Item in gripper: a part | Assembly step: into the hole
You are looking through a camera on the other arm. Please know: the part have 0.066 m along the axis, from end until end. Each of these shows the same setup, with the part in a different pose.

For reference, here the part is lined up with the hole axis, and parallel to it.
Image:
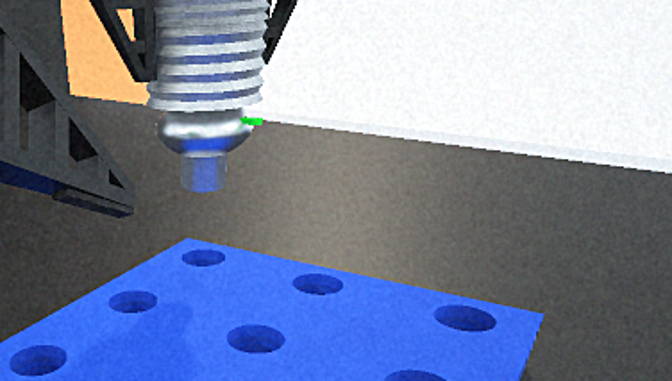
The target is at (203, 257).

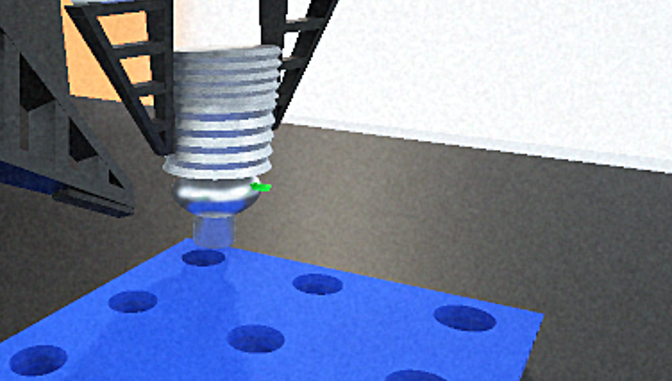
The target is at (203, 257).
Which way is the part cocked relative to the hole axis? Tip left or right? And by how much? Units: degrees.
left, 1 degree

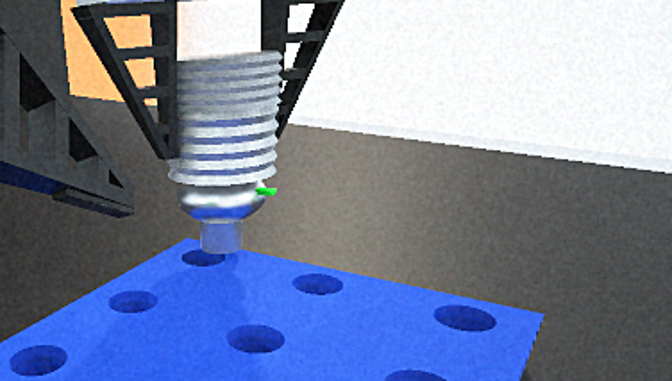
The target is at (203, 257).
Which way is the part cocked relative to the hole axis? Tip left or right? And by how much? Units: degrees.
right, 1 degree

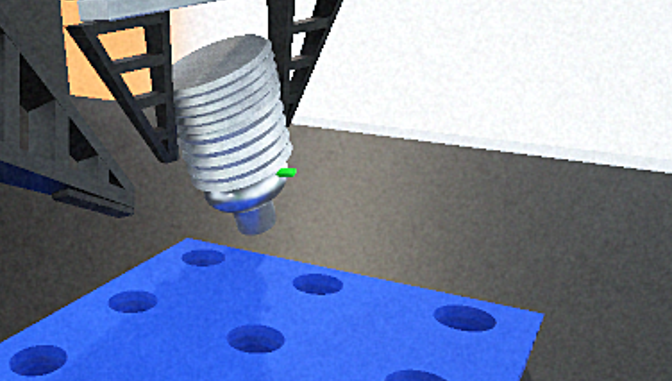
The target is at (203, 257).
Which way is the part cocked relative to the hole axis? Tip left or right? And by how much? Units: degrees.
right, 17 degrees
